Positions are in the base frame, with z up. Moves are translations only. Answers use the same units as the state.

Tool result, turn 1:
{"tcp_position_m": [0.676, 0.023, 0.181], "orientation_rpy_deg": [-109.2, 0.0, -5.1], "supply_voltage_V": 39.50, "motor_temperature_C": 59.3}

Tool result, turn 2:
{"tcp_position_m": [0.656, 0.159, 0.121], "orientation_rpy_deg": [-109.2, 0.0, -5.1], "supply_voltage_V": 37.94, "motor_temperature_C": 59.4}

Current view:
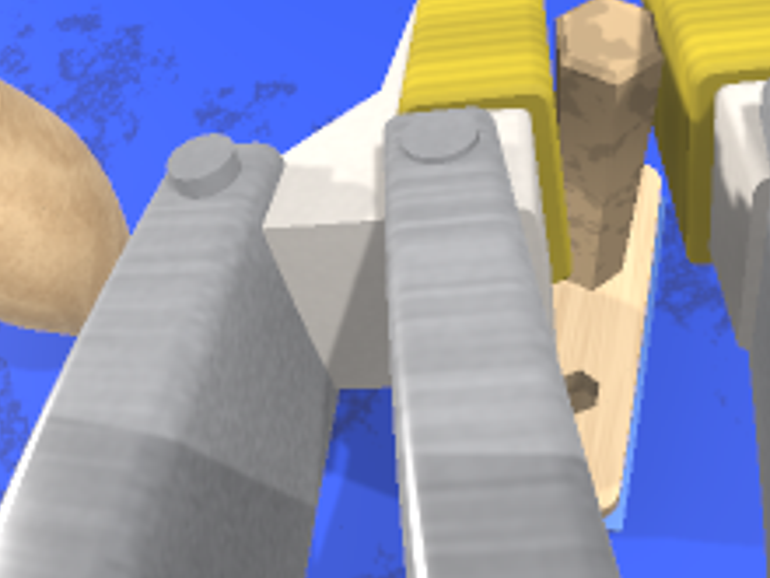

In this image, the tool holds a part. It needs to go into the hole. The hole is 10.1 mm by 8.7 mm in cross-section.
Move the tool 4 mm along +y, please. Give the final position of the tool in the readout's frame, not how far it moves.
[0.656, 0.163, 0.121]
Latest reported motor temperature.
59.4 C
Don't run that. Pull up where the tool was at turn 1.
[0.676, 0.023, 0.181]
